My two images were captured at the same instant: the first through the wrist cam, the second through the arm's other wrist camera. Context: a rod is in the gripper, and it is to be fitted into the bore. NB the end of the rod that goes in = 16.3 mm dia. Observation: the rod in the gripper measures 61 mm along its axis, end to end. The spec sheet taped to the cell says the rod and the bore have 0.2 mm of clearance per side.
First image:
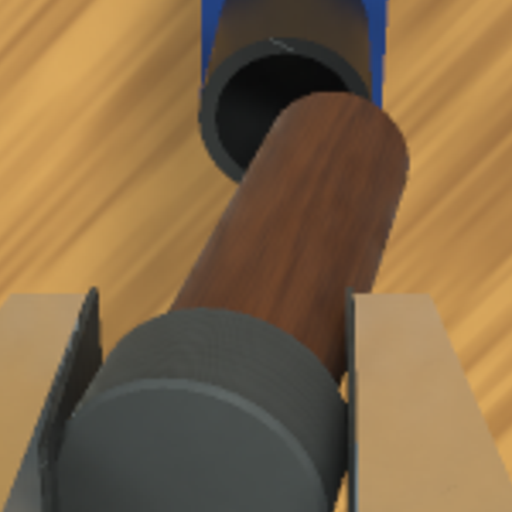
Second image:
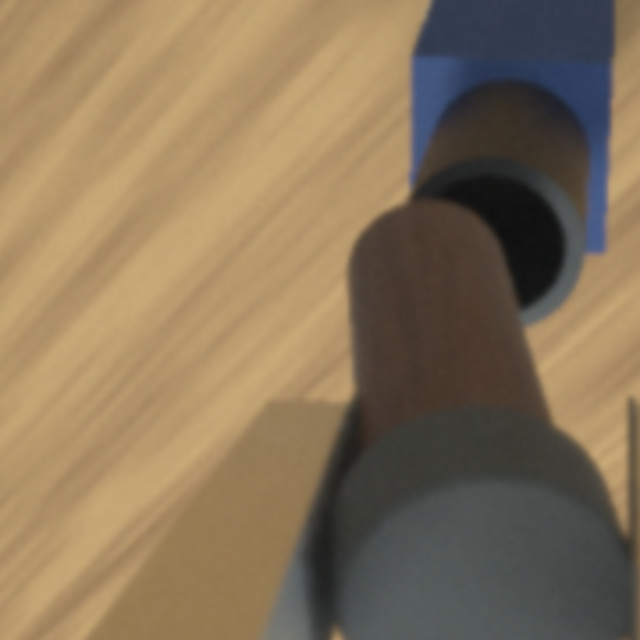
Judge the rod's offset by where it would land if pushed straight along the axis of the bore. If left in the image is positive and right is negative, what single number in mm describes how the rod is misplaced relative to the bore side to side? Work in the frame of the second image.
+6 mm
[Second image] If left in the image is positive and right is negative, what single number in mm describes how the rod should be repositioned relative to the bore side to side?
-6 mm
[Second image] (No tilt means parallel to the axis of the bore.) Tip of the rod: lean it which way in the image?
Right
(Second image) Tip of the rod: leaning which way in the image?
Left
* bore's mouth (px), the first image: (286, 119)
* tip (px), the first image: (337, 158)
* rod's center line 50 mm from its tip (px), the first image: (222, 420)
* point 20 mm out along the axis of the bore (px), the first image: (279, 196)
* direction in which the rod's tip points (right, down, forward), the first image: [0.18, -0.35, 0.92]
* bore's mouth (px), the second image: (490, 247)
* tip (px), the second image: (425, 274)
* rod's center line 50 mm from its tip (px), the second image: (472, 527)
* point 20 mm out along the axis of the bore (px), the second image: (474, 322)
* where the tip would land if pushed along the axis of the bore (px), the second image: (435, 241)
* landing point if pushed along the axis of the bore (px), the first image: (337, 125)
